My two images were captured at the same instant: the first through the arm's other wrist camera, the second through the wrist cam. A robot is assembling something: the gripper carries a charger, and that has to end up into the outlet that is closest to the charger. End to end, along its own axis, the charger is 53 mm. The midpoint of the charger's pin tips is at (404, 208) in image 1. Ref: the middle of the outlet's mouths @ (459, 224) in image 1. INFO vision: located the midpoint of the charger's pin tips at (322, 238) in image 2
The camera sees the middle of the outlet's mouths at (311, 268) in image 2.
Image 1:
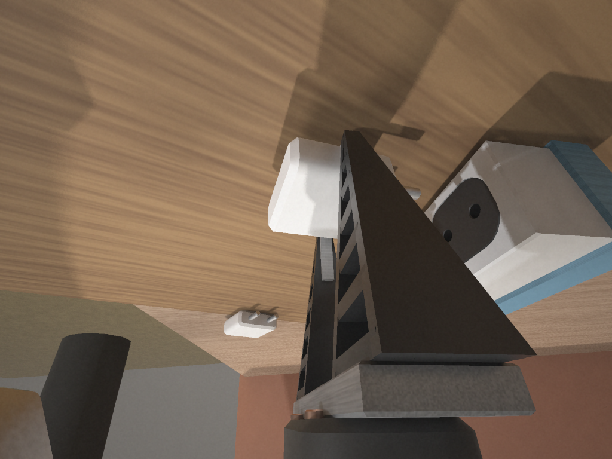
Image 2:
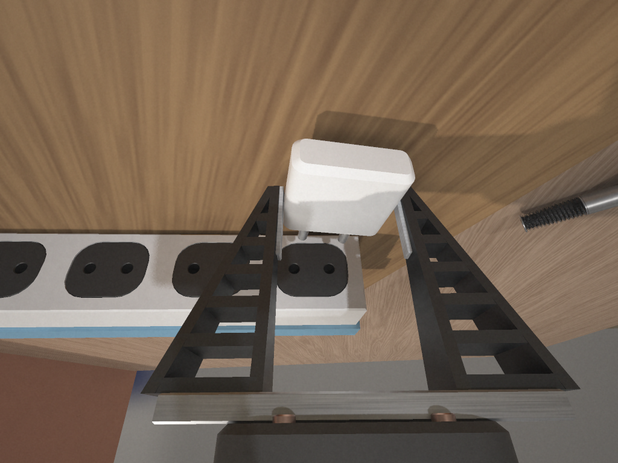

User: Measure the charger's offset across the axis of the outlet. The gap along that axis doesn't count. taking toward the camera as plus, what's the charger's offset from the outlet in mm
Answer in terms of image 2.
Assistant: -4.1 mm

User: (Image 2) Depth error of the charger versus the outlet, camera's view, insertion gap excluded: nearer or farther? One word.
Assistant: farther

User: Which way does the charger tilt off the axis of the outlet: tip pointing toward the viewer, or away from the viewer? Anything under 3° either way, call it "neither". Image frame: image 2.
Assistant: neither

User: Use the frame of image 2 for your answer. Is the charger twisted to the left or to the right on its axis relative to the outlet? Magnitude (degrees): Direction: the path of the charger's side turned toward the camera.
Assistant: 1° left

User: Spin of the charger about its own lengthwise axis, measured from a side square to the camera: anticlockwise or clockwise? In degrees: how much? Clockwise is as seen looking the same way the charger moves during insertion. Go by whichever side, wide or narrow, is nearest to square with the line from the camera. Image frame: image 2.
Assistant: 21° anticlockwise

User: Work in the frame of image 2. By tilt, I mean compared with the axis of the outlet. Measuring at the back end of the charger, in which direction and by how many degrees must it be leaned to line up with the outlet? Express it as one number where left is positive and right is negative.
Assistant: +7°

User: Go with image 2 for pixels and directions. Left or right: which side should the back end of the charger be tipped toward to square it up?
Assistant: Left
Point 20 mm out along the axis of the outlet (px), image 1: (417, 221)
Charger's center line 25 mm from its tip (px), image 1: (349, 199)
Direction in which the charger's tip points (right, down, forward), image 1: [0.95, 0.12, 0.28]
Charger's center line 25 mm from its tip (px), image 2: (334, 208)
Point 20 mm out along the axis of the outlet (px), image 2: (314, 252)
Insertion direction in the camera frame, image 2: [-0.05, 0.51, 0.86]
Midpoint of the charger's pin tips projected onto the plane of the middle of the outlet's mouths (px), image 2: (317, 262)
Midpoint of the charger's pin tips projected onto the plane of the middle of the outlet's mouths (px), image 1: (461, 212)

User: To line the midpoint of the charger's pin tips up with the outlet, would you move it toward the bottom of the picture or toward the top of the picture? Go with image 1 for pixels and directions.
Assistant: Down

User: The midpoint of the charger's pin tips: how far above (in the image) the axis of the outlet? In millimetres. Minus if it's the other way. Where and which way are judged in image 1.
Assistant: 5.0

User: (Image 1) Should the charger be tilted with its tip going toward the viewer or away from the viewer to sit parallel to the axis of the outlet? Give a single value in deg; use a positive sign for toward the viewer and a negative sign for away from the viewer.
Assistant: 5

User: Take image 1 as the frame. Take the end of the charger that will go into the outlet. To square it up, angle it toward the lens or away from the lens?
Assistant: Toward the lens
